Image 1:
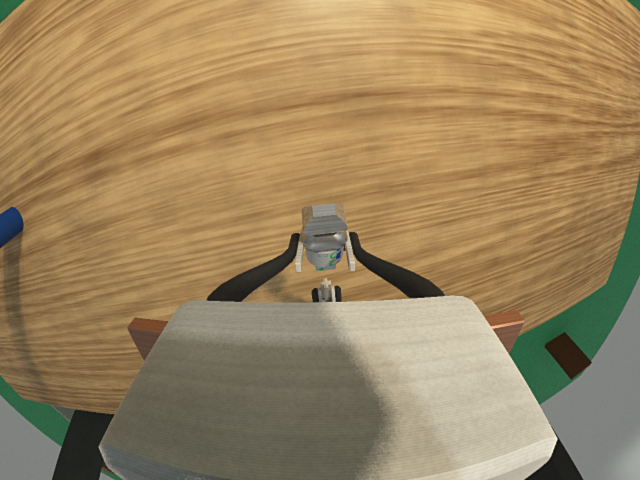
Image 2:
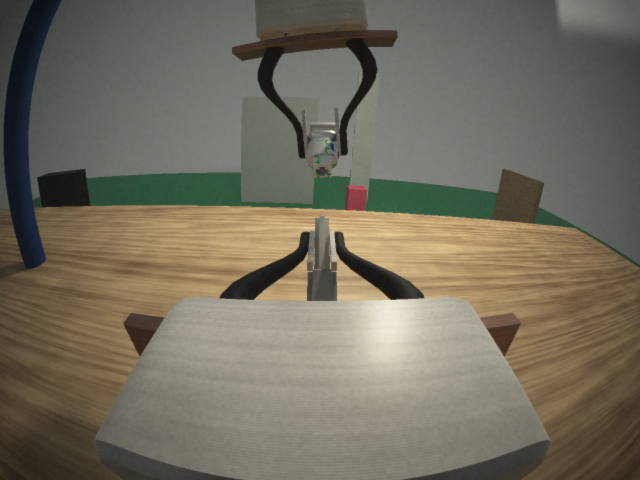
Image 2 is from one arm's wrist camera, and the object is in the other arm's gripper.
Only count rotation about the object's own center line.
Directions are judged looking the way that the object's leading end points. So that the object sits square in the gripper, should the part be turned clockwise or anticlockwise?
Clockwise
